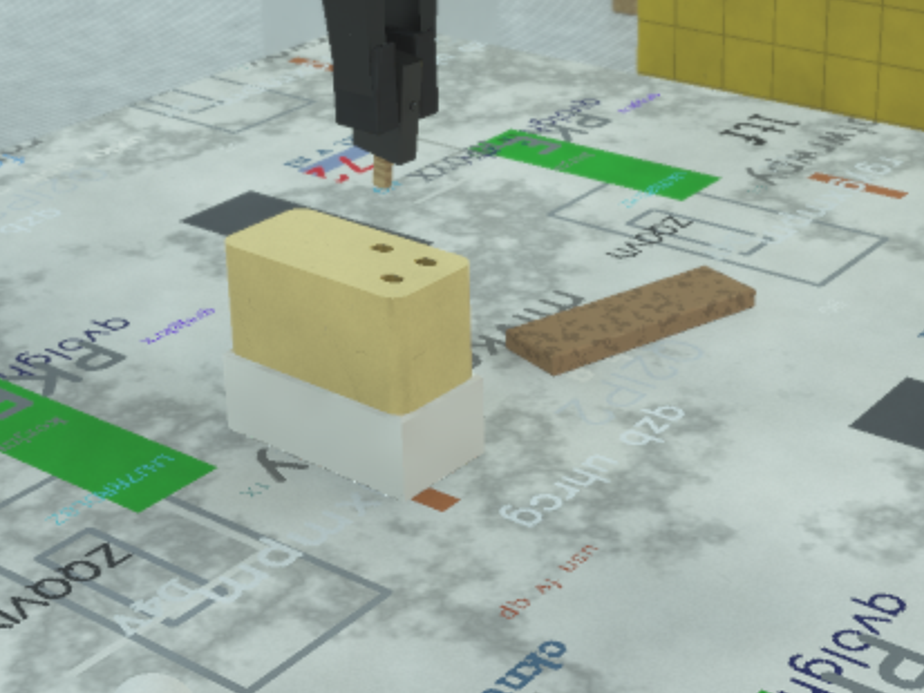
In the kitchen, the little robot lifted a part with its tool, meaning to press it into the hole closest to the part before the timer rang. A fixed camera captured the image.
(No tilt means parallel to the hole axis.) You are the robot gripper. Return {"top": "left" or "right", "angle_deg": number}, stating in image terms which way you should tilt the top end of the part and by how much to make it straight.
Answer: {"top": "left", "angle_deg": 5}

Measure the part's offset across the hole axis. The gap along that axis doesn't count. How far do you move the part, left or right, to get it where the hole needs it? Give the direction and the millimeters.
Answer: 1.3 mm right

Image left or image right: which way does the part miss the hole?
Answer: Image left
